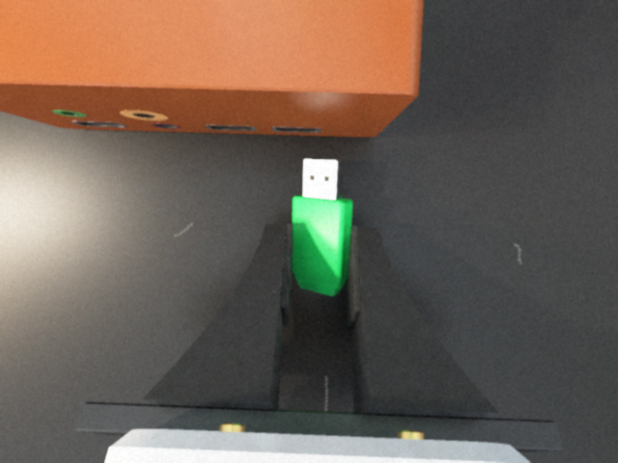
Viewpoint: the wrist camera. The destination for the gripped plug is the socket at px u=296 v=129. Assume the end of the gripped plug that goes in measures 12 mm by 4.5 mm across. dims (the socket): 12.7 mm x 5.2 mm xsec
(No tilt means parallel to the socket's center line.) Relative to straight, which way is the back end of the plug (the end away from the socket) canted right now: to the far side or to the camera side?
Far side
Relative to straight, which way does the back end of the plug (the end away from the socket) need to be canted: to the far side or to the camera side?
Camera side
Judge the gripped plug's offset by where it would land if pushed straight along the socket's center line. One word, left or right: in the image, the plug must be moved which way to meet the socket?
left
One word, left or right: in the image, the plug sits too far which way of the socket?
right
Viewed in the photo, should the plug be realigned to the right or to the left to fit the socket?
Left
